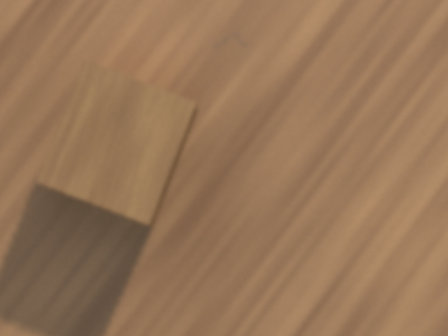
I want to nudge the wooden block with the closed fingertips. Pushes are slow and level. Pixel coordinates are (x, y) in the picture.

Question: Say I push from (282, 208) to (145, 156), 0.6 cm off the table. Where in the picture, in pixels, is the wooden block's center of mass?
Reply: (119, 145)

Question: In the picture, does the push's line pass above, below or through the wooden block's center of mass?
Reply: Through it

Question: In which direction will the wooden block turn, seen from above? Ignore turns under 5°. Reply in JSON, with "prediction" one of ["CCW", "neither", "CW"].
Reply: {"prediction": "neither"}
